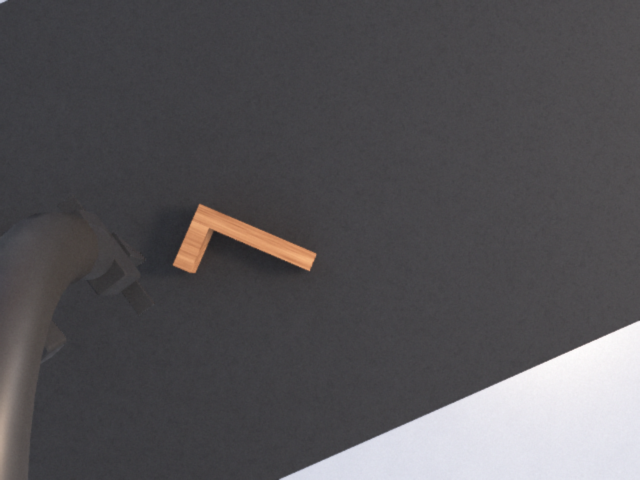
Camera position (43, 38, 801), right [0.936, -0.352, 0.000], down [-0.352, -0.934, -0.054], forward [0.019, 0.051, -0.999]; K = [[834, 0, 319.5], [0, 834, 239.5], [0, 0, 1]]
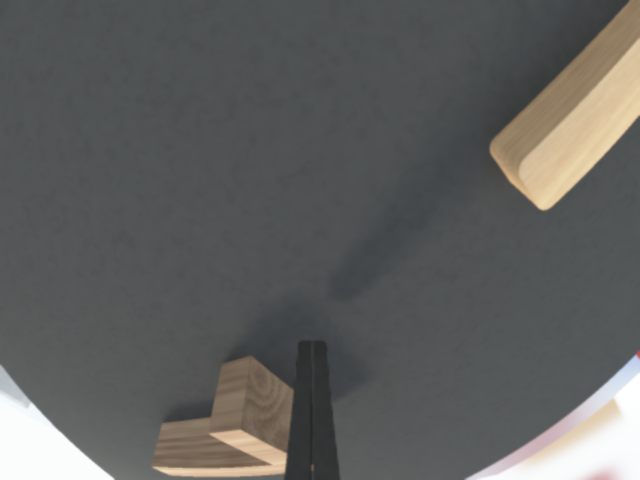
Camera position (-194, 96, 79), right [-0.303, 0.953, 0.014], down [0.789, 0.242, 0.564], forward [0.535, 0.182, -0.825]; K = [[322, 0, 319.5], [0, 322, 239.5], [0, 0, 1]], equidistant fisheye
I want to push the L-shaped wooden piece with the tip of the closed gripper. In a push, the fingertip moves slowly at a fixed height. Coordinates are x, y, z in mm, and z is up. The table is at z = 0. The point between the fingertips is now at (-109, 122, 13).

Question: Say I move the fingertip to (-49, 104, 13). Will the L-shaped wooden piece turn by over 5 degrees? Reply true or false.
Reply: true
